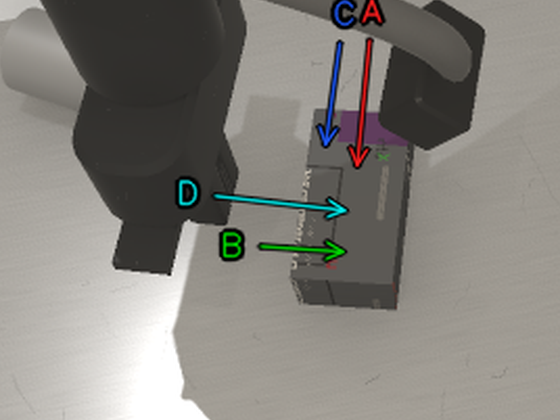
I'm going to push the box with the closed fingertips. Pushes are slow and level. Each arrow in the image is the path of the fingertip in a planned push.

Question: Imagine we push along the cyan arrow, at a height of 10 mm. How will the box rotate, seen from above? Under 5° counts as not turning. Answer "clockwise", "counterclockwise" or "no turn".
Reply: no turn
